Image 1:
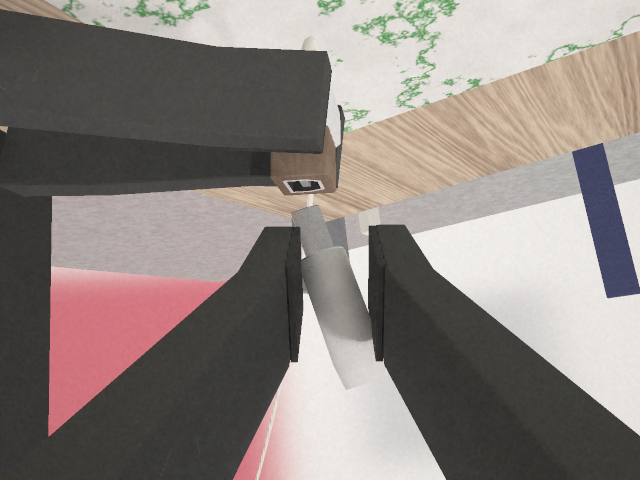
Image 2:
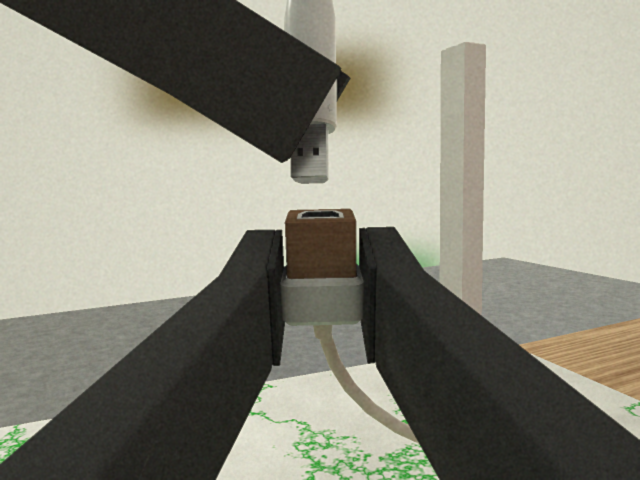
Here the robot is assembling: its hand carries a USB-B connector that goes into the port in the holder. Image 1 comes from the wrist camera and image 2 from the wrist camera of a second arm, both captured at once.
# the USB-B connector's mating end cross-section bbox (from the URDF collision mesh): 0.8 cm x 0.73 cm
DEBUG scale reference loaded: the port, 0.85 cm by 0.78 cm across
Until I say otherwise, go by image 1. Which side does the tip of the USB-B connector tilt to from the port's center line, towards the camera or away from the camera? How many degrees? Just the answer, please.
away, 3°
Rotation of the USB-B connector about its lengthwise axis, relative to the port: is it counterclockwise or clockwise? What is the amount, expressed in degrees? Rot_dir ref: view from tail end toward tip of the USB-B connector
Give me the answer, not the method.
clockwise, 8°
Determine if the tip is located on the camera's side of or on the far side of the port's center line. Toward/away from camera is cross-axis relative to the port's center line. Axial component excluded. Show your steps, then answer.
Image 1: tip at [305, 212], port at [304, 185]
Image 2: tip at [310, 180], port at [320, 214]
Let g be the gap along the axis, d the offset away from image 1's camera, and s the offset to the right in image 1
s ≈ 0.2 mm
In image 1 it looks 6.7 mm out along the axis: 0.95 g + 0.32 d = 6.7
In image 2 it looks -2.0 mm across the axis (right is positive): 0.98 d + 0.19 s = -2.0
Solving: g = 7.8 mm, d = -2.1 mm
Answer: camera's side
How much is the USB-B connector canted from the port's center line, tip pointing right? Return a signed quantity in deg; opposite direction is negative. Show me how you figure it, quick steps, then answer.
Tip at [305, 212]
30 mm back along its center line: [345, 324]
If it were straight, that would be at [306, 331]
The difference has a component of 39.5 px right
At about 4.14 px/mm, that's 39.5 / 4.14 = 9.5 mm
Its tail end leans asin(9.5 / 30) = 18° that way, so its tip points left
Answer: -18
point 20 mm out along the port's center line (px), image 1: [305, 261]
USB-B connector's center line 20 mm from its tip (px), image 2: [310, 95]
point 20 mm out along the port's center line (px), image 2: [318, 125]
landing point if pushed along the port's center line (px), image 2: [311, 214]
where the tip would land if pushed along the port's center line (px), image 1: [305, 183]
